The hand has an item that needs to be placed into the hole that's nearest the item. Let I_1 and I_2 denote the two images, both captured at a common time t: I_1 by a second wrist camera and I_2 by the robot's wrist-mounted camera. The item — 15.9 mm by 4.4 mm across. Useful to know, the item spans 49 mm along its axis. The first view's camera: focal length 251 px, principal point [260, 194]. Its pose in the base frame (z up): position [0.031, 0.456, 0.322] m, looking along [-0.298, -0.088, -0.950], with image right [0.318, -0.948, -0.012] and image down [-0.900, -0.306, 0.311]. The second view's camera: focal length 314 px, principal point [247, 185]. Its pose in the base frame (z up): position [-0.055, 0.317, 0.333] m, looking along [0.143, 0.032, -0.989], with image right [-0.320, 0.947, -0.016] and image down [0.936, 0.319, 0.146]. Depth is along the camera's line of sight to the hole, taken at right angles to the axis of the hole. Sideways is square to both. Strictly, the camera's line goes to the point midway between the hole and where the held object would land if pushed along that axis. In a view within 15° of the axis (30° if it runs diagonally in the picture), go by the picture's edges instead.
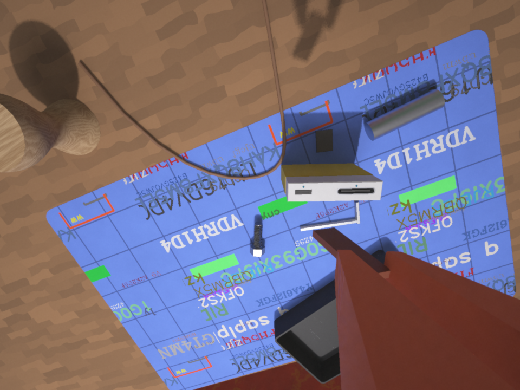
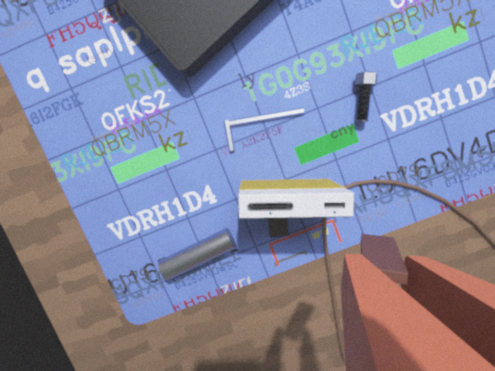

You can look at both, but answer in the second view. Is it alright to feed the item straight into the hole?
No. Swing the item's back end 18 degrees right, pivoting on its tip. Roll it 3 degrees counterclockwise, as seen from its back end. Then push it straight in.
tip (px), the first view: [323, 231]
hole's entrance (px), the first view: [303, 192]
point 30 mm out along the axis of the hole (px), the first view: [308, 202]
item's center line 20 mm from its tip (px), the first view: [341, 247]
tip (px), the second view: [376, 239]
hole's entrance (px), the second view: [334, 205]
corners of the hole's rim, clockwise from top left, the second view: [324, 202], [345, 202], [345, 208], [324, 208]
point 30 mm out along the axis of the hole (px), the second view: [345, 214]
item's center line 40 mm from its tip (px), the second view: [382, 267]
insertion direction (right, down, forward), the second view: [0.02, -0.15, 0.99]
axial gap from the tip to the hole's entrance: 85 mm
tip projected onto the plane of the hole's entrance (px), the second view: [334, 205]
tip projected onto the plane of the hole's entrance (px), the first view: [303, 192]
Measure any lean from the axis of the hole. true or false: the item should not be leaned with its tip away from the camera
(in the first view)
false
